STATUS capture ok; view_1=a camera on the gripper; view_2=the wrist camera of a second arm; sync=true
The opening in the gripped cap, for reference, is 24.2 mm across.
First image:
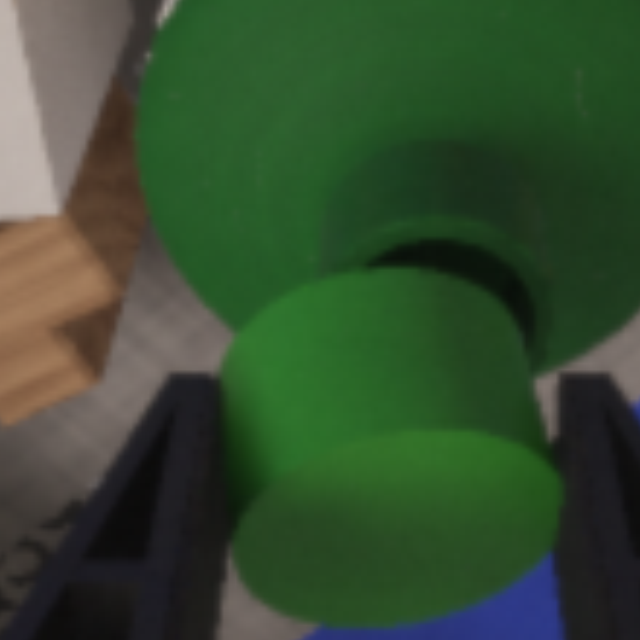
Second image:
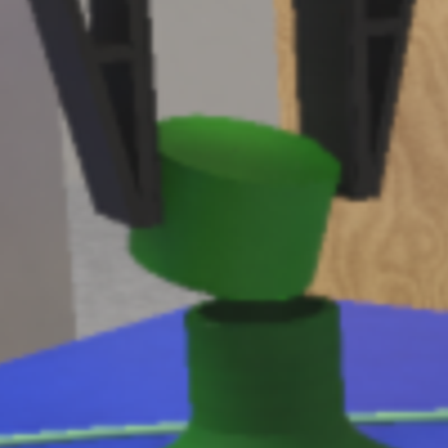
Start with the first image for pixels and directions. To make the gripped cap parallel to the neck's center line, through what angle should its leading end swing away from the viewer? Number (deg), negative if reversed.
16
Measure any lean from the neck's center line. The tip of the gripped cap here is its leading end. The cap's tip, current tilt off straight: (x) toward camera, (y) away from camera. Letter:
x
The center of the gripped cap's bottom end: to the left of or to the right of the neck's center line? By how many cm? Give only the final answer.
left, 0.62 cm
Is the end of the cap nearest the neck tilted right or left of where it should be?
left
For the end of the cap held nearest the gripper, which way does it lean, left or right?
right
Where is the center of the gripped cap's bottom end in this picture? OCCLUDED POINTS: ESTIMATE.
(370, 373)
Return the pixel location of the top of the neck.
(435, 324)
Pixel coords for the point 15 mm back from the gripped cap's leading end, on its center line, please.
(396, 509)
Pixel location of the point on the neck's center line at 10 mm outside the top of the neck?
(438, 385)
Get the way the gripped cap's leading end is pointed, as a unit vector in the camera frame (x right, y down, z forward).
[-0.16, -0.68, 0.72]
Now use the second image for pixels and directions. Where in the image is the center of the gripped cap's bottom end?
(220, 261)
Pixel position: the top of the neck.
(261, 307)
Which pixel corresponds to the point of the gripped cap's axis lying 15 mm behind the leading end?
(239, 166)
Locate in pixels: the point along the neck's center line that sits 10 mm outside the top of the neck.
(258, 241)
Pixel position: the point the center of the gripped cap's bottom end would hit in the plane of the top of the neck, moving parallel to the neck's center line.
(223, 313)
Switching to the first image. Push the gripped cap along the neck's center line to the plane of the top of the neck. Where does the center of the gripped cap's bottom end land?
(371, 325)
